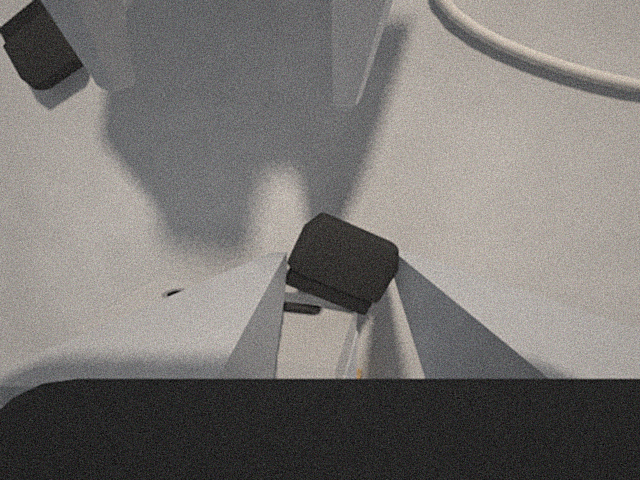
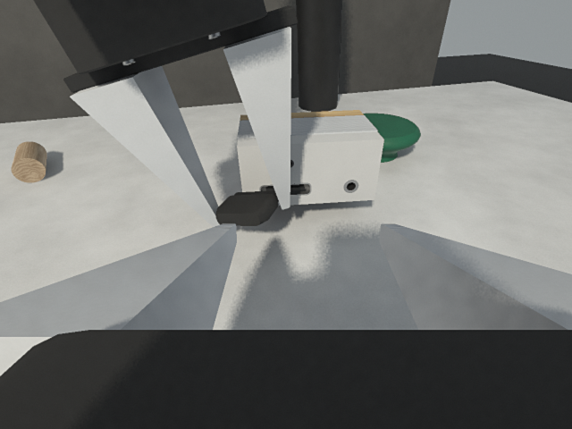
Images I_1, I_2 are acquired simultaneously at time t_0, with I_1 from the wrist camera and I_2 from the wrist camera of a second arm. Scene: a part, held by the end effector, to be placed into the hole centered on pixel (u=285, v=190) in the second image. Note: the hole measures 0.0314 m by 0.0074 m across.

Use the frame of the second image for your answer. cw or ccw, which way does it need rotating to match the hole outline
cw
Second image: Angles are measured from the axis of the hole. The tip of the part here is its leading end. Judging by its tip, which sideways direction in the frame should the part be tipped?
Left
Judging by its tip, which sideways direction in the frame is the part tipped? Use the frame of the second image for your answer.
Right
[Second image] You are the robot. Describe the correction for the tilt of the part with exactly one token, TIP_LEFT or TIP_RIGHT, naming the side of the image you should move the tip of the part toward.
TIP_LEFT
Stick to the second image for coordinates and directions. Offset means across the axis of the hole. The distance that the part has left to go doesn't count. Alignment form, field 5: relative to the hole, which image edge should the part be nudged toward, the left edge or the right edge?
Right edge
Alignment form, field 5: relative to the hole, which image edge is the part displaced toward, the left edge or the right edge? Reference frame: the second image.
Left edge
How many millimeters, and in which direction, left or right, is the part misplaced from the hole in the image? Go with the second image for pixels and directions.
17.6 mm, left
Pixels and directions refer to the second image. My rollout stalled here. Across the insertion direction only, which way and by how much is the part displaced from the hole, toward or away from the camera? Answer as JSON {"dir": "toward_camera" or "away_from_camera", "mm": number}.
{"dir": "toward_camera", "mm": 1.0}
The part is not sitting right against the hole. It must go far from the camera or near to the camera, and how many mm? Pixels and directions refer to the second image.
Far from the camera, by 1.0 mm.
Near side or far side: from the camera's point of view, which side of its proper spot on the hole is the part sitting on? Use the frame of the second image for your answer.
Near side
